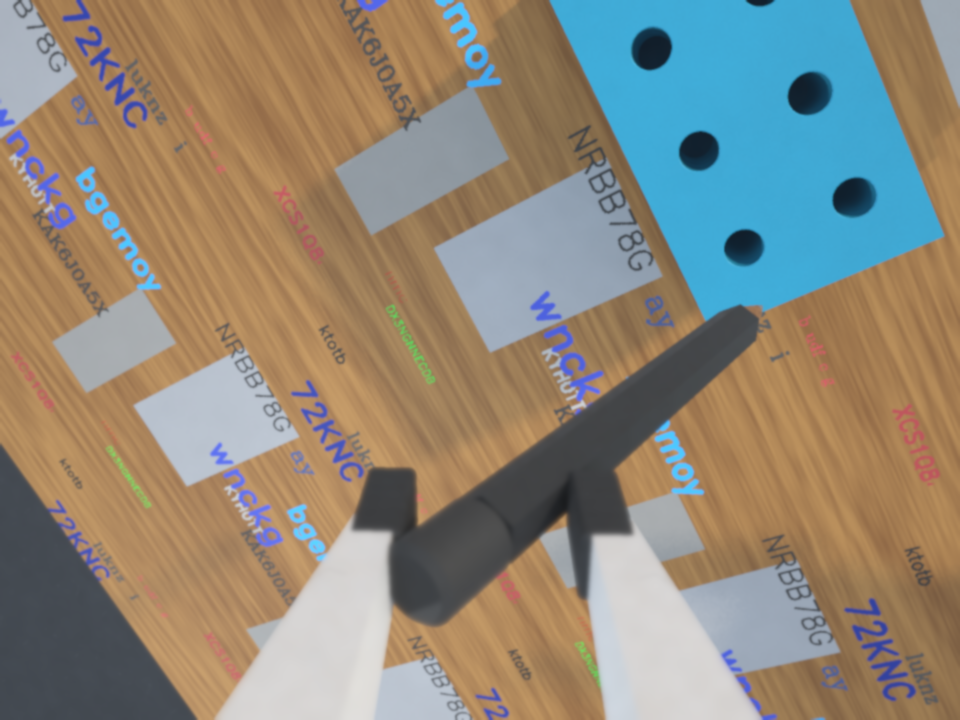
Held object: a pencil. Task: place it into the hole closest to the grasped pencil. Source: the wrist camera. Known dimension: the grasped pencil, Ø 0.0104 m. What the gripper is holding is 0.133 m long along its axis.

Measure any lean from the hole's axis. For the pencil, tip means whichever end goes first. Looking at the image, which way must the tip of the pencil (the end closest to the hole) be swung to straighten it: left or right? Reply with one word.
left
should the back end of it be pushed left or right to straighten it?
right
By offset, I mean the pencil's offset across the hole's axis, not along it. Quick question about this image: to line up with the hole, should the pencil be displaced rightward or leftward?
It should be displaced leftward.
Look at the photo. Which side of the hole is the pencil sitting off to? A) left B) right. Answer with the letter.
B
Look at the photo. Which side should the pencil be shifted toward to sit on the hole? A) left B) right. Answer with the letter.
A
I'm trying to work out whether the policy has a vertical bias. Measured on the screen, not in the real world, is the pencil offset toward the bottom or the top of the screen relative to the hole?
Bottom
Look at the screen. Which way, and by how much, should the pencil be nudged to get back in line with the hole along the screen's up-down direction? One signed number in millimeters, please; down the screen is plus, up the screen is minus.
-4.4 mm
